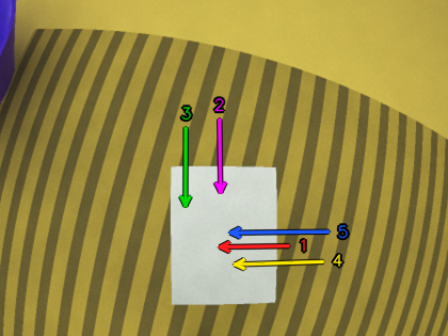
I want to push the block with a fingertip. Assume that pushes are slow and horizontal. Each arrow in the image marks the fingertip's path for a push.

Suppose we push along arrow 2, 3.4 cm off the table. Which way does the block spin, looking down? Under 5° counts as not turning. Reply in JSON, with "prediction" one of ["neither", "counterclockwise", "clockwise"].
{"prediction": "neither"}
